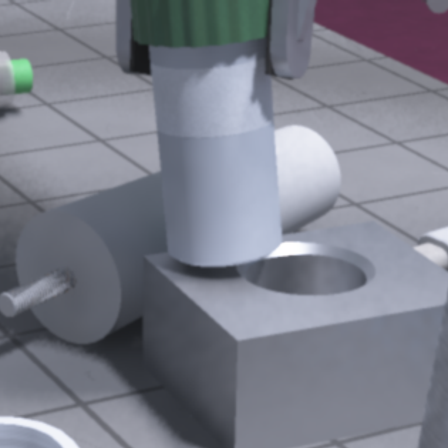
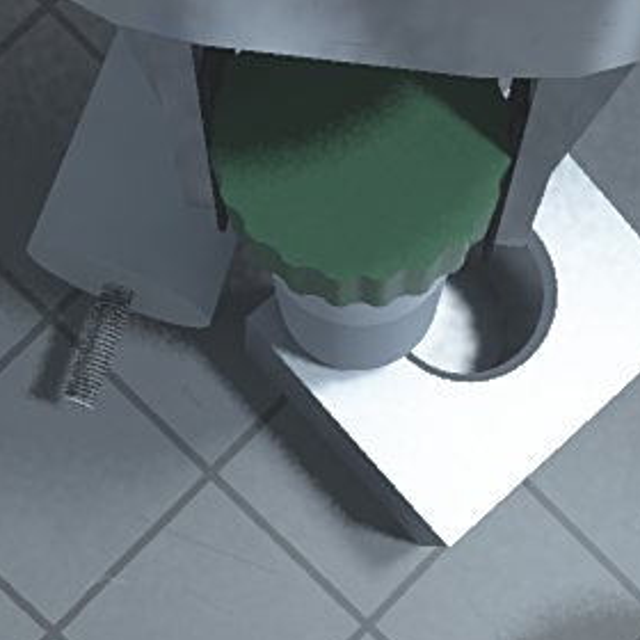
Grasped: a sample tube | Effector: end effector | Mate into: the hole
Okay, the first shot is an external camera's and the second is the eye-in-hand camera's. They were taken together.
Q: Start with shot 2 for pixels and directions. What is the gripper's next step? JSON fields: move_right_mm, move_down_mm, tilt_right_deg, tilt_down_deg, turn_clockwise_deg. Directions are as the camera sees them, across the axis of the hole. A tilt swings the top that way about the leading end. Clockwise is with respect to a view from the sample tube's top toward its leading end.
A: {"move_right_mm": 19.1, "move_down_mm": -1.7, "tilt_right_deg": 7, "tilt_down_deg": 3, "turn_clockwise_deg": 0}
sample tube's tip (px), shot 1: [225, 250]
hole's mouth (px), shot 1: [306, 268]
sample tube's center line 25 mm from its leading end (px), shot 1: [217, 145]
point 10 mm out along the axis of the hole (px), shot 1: [308, 227]
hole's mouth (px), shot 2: [467, 290]
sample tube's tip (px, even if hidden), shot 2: [359, 293]
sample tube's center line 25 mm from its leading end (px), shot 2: [359, 243]
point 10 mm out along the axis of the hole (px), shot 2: [481, 275]
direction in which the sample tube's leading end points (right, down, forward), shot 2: [0.01, 0.06, 1.00]
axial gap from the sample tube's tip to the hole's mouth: 2.5 mm
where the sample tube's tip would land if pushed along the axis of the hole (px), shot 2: [357, 297]
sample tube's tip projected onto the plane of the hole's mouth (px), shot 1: [225, 260]
